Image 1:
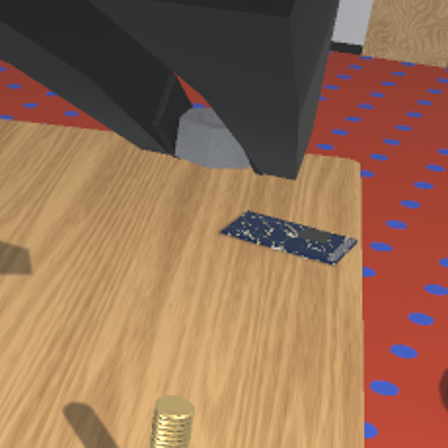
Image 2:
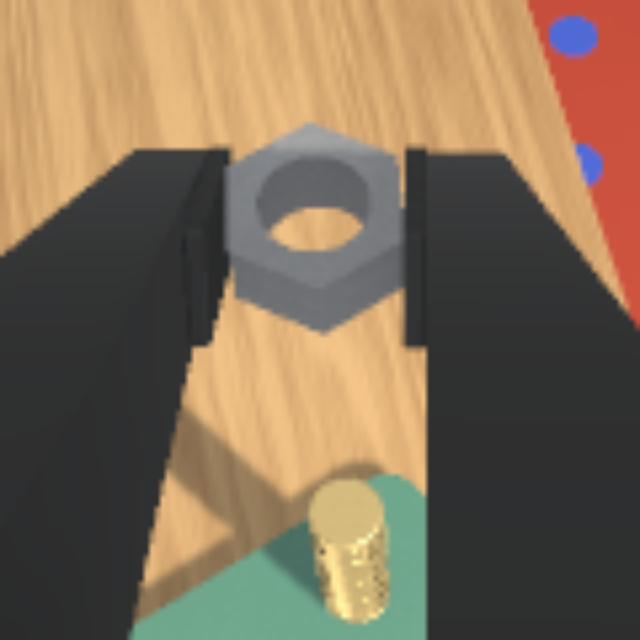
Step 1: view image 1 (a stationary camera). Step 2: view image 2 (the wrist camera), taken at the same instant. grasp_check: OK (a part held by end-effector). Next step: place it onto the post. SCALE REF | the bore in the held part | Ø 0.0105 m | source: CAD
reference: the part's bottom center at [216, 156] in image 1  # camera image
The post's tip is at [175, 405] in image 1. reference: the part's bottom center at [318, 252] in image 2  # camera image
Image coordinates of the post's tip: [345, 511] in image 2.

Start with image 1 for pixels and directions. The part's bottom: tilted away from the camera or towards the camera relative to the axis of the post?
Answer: towards

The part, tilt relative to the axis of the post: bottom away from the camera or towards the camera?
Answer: towards

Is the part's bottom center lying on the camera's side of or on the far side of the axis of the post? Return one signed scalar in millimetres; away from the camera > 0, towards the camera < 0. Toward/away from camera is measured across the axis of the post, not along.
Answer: 3.2

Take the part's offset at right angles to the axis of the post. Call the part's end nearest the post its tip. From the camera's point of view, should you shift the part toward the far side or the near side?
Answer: The near side
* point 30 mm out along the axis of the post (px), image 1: [190, 300]
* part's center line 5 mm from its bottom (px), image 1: [220, 134]
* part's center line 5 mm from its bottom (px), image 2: [316, 223]
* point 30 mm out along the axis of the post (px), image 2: [334, 422]
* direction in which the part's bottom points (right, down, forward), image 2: [0.00, 0.66, 0.75]
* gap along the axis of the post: 63.8 mm
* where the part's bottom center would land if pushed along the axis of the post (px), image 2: [346, 486]
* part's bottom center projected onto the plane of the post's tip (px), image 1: [180, 399]
